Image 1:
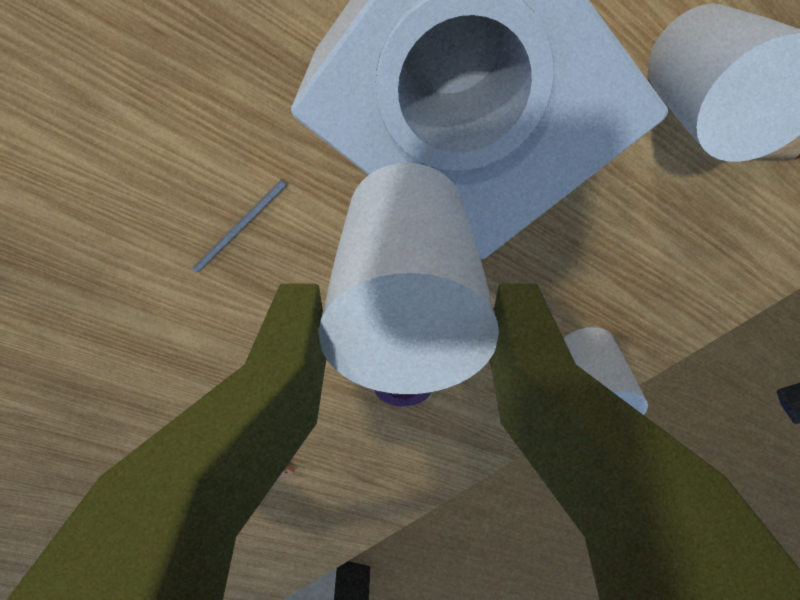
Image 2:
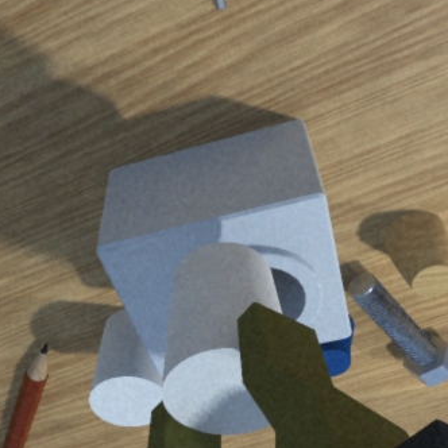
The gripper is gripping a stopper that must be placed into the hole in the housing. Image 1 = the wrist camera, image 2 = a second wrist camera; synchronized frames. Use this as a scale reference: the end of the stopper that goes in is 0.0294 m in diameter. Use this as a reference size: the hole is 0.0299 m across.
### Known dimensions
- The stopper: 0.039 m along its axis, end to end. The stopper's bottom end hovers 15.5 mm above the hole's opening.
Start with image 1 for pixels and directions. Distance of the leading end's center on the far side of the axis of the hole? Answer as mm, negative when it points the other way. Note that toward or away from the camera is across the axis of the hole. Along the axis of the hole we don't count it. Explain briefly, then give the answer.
Image 1: leading end at (406, 215), hole at (464, 90)
Image 2: leading end at (222, 280), hole at (258, 303)
Let g be the gap along the axis, d the offset away from image 1's camera, and s the offset to the right in image 1
s ≈ -16.3 mm
In image 1 it looks 21.4 mm out along the axis: 0.36 g + 0.92 d + 0.18 s = 21.4
In image 2 it looks -7.2 mm out along the axis: 0.69 g - 0.38 d + 0.62 s = -7.2
Solving: g = 15.4 mm, d = 20.4 mm
=> 20.4

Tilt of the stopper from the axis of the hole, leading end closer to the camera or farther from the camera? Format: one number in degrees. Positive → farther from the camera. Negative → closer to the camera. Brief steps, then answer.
Leading end at (406, 215)
30 mm back along its center line: (407, 304)
If it were straight, that would be at (407, 304)
The difference has a component of 0.0 px farther from the camera
At about 3.85 px/mm, that's 0.0 / 3.85 = 0.0 mm
Its rear end leans asin(0.0 / 30) = 0° that way
=> 0
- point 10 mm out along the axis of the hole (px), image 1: (468, 108)
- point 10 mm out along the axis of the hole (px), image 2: (261, 325)
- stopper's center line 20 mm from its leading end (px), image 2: (226, 333)
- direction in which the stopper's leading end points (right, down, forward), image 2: [0.00, -0.67, 0.75]
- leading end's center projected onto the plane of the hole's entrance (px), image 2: (220, 245)
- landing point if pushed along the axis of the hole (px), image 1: (405, 181)
